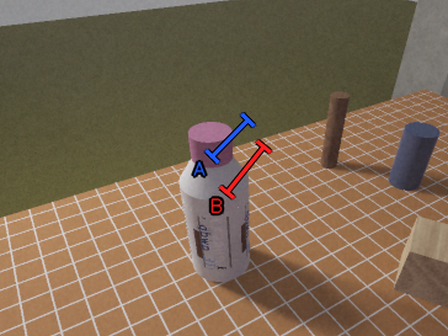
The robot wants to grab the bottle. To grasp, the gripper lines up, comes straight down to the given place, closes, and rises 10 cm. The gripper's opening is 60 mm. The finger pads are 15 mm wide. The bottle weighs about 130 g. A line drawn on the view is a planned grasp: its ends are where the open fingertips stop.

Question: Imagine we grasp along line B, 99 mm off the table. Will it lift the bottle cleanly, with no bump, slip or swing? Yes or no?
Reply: No
